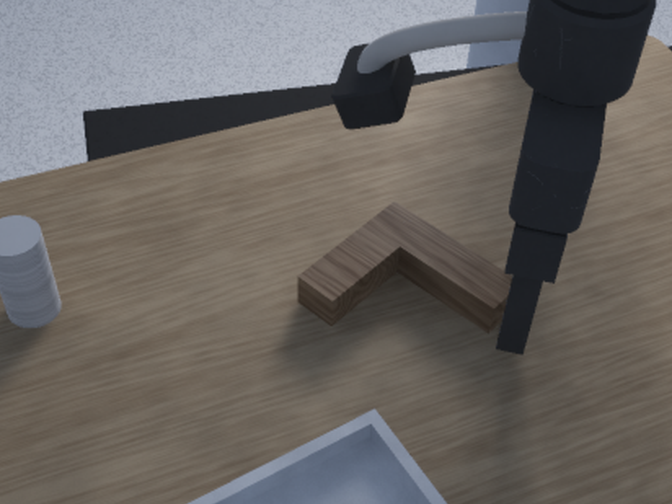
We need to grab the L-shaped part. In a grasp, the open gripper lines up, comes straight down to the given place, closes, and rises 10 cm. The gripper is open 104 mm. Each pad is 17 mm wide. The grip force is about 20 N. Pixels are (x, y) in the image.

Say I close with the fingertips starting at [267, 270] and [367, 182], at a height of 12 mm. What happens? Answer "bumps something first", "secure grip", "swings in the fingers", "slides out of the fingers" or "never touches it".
never touches it
